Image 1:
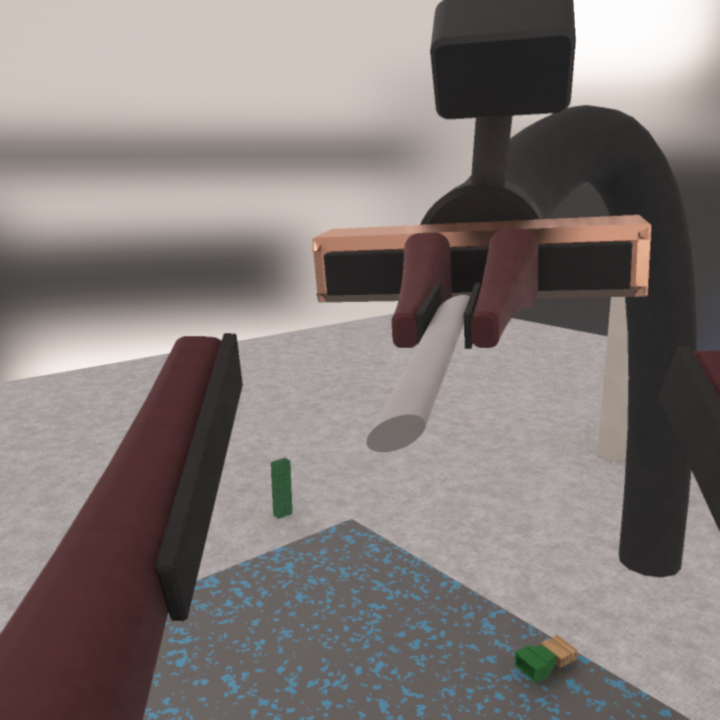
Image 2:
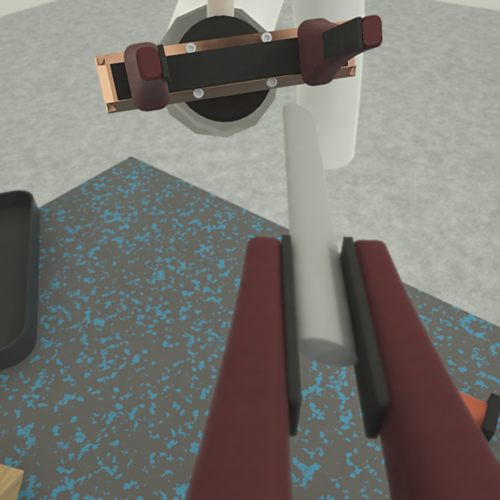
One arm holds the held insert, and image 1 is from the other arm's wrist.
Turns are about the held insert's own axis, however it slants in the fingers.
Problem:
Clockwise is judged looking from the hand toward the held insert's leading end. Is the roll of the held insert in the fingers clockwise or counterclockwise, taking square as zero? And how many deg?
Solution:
26° clockwise
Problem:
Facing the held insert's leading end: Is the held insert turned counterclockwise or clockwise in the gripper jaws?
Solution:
Counterclockwise
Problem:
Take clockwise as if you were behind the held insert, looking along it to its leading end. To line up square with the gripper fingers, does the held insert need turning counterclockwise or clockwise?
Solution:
Counterclockwise
